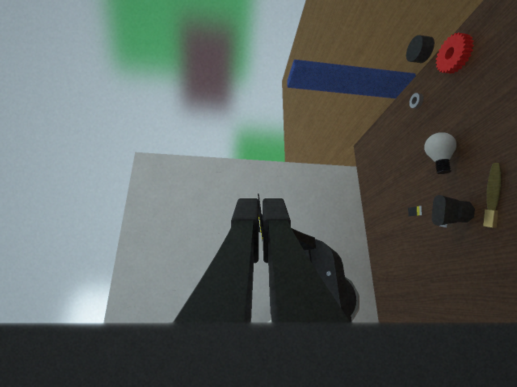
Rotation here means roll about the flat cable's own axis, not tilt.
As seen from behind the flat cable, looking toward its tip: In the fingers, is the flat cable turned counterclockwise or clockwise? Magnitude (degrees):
Counterclockwise, 7 deg
